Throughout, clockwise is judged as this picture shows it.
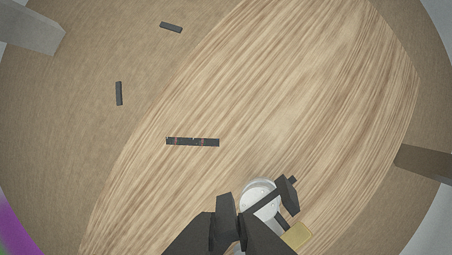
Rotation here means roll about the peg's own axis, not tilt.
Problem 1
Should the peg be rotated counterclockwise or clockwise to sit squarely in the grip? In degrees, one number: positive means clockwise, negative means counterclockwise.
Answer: 22

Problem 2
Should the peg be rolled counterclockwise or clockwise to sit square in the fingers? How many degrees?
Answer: clockwise, 22 degrees
